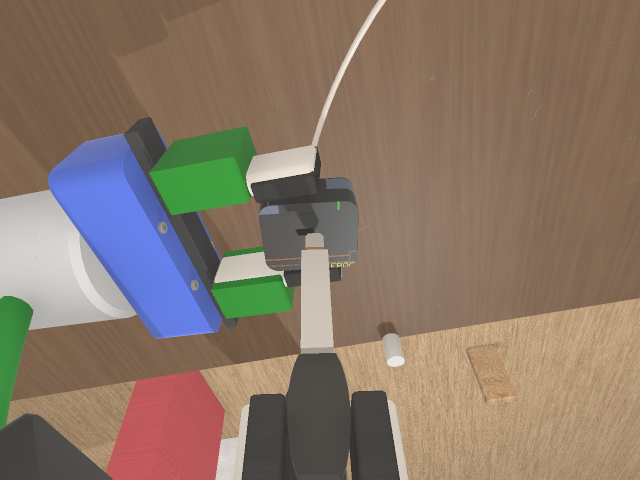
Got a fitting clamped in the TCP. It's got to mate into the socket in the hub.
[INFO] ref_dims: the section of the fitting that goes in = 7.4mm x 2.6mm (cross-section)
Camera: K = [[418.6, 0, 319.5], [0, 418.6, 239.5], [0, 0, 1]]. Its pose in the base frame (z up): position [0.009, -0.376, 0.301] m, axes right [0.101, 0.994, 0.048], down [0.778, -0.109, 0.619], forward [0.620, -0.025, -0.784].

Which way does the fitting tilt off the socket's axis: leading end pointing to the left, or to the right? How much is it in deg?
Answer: right, 1°
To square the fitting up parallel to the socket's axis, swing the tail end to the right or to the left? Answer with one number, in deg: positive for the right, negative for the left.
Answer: +1
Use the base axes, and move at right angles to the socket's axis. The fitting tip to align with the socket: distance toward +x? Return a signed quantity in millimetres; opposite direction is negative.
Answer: 0
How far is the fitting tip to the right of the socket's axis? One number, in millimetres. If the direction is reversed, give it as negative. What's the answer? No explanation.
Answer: +4
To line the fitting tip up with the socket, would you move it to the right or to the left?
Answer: left
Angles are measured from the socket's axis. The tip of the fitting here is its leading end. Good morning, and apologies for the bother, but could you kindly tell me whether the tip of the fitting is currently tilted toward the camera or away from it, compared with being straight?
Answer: Toward
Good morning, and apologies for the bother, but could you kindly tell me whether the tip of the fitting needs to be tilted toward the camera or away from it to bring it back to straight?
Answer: Away
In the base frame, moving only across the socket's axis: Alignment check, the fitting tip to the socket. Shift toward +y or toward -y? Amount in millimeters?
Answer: -y, 4 mm
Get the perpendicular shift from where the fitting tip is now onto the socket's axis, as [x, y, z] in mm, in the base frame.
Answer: [0.0, -3.6, 0.0]
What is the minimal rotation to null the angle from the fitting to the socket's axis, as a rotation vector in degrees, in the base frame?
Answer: [-2, -2, 0]
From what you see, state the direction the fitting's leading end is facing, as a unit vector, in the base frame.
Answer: [-0.03, 0.02, -1.00]
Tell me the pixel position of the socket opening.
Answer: [305, 232]
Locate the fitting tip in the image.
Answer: [314, 234]
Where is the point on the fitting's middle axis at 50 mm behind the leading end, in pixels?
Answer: [316, 332]
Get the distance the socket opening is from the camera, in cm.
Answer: 17.6 cm
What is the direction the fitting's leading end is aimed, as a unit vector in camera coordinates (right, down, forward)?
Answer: [-0.03, -0.64, 0.77]
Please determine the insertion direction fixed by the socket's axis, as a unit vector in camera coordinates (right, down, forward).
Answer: [-0.05, -0.61, 0.79]
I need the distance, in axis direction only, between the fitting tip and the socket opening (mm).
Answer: 3 mm
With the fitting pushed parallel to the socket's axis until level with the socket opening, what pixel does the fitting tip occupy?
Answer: [314, 231]
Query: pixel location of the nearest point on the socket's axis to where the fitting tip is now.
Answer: [305, 235]
